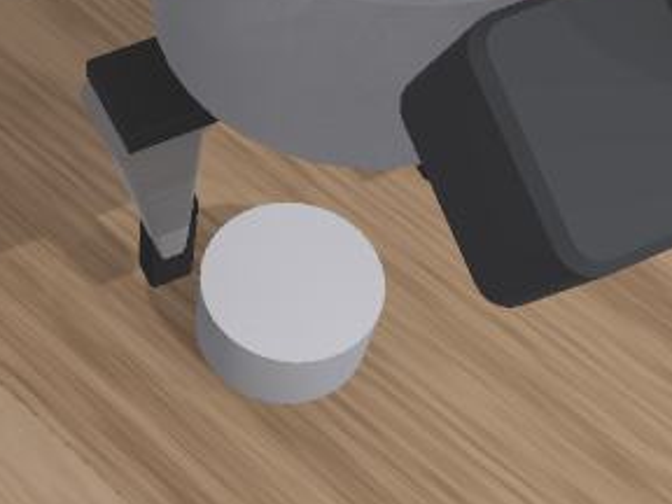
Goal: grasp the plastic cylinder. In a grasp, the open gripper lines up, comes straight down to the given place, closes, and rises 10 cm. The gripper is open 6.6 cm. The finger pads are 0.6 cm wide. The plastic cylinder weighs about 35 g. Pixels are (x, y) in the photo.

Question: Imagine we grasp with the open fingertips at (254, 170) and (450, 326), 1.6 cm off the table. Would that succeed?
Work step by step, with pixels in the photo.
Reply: Way in: clear.
The fingers overlap it by 0.8 cm from their tips.
They only catch its edge, so the first finger pushes it aside.
Answer: No.
